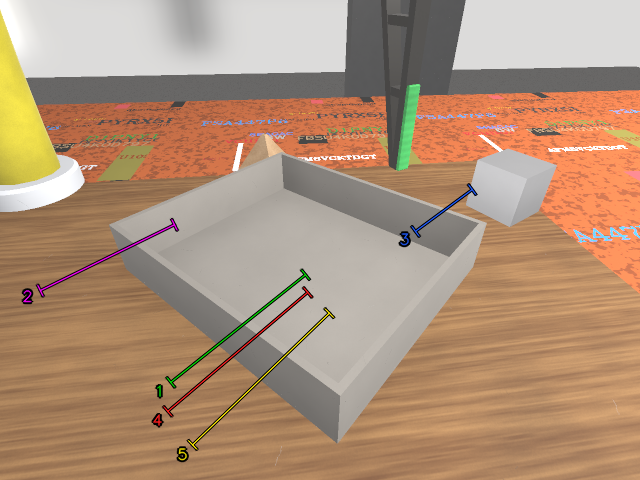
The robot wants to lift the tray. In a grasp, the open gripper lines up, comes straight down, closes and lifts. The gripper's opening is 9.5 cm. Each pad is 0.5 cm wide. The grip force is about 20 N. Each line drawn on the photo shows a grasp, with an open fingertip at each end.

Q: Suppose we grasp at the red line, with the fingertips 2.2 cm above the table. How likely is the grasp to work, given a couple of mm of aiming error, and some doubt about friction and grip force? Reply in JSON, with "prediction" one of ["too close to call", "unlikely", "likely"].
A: {"prediction": "likely"}
